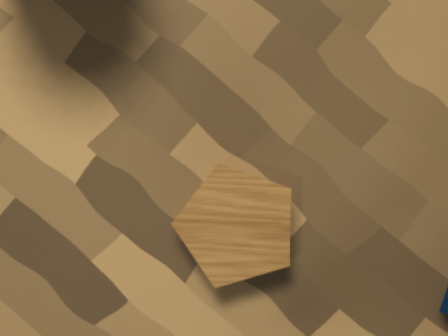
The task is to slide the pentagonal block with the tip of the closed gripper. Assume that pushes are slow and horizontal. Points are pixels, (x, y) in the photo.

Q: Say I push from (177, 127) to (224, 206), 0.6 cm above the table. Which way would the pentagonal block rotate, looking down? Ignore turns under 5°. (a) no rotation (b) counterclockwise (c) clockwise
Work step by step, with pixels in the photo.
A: In the photo, it goes mostly down.
The center of mass is at (236, 226).
The push's line passes through the center of mass.
Pushing down, through the center of mass, slides it with almost no turn.
Answer: a
